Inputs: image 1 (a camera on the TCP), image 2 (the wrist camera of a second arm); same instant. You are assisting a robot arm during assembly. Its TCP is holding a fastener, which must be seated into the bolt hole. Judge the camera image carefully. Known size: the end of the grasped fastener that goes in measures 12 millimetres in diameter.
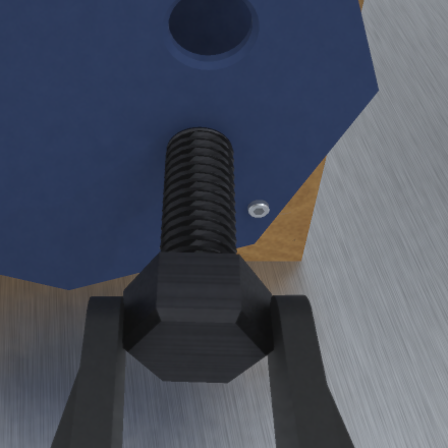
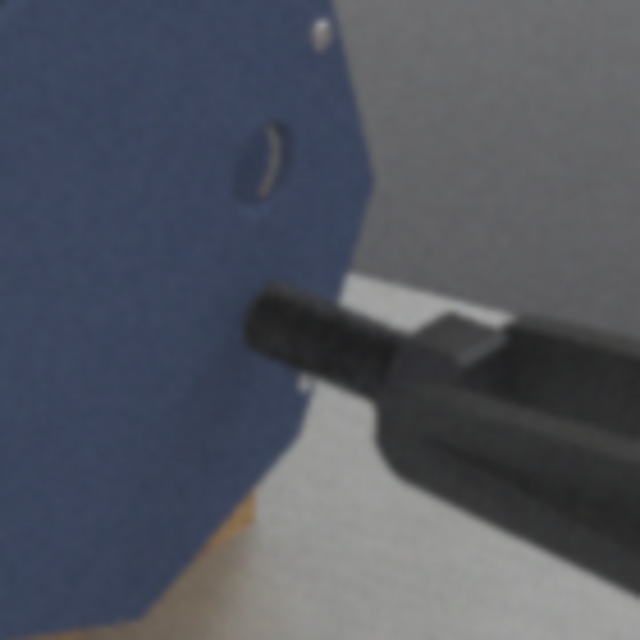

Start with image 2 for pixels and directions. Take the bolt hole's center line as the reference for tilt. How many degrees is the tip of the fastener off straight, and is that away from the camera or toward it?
2°, away from the camera
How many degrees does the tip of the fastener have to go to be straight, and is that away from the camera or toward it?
2°, toward the camera
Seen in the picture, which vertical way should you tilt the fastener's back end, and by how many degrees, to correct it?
Up, 2°
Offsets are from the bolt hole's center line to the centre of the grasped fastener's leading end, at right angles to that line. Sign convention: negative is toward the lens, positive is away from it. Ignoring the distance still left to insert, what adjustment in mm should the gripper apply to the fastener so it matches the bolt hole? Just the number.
-11.1
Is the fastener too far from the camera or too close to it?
Too far from the camera, by 11.1 mm.
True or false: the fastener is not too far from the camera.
False
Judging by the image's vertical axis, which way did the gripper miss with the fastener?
Down
